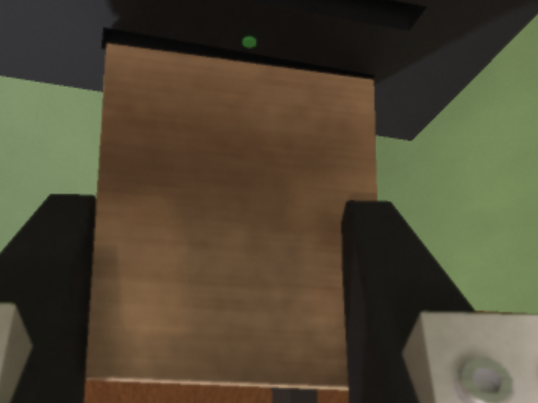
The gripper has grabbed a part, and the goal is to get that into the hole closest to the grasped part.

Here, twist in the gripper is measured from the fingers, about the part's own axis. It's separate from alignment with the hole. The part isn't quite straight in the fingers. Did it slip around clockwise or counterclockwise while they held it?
It slipped around clockwise, 12 degrees.
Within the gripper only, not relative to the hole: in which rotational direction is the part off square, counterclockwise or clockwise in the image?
Clockwise
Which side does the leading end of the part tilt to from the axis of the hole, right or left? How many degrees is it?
1° left
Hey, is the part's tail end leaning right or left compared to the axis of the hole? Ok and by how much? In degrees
1° right
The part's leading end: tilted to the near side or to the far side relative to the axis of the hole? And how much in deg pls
4° to the near side
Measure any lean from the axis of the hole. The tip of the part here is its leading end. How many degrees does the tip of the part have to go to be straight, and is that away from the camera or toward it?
4°, away from the camera
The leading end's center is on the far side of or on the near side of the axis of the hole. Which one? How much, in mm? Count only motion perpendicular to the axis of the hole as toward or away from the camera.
0 mm
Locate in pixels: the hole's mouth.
(240, 62)
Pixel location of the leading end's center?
(242, 68)
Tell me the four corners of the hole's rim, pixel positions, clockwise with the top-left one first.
(103, 27), (375, 75), (362, 93), (101, 48)
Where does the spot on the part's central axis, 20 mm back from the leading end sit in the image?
(240, 192)
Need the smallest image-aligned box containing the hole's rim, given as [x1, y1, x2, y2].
[101, 27, 375, 93]
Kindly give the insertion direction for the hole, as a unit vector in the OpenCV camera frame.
[0.04, -0.95, 0.30]
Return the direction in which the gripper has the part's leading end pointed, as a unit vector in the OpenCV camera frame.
[0.02, -0.97, 0.23]
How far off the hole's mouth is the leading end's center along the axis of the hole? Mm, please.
1 mm
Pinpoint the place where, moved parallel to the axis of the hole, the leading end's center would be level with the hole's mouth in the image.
(242, 63)
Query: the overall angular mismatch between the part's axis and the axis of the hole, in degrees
4
